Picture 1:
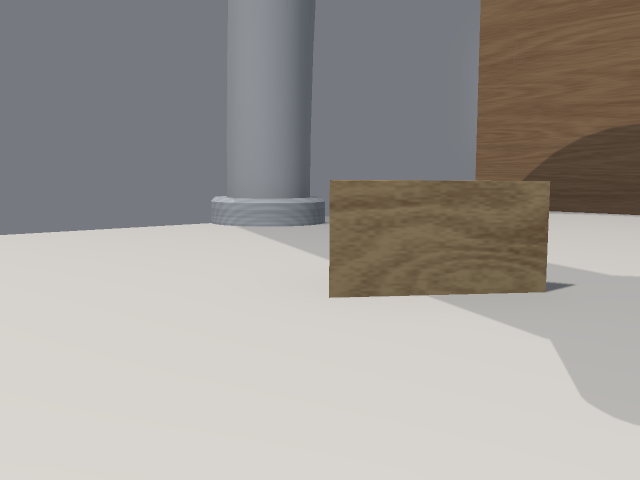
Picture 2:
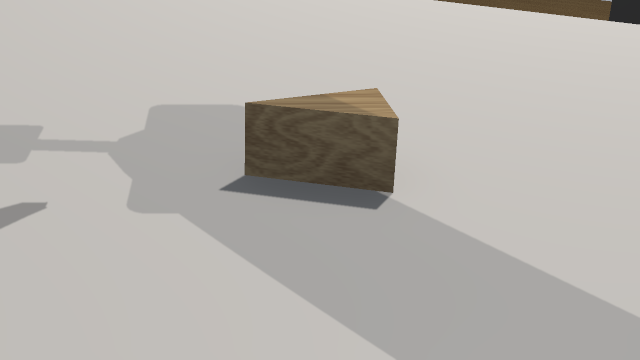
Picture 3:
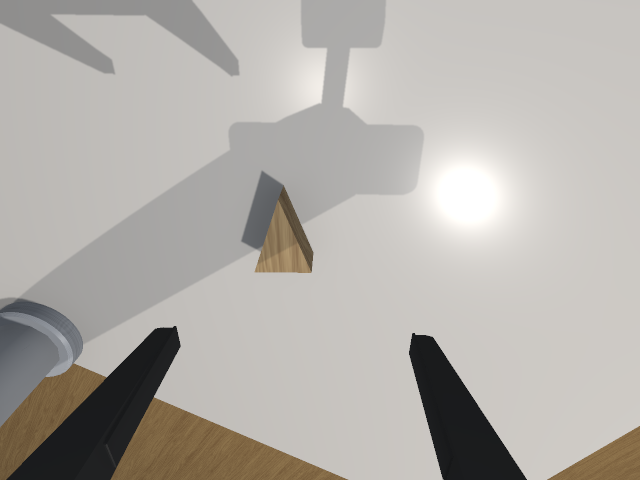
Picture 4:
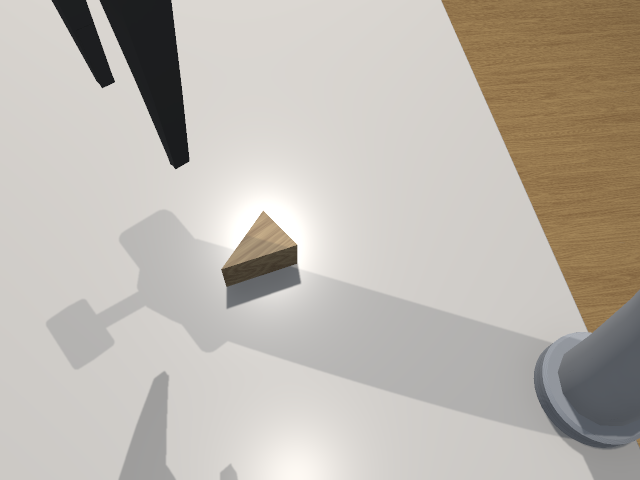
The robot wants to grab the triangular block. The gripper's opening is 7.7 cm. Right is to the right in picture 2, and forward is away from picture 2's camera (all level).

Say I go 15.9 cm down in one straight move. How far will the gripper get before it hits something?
All the way
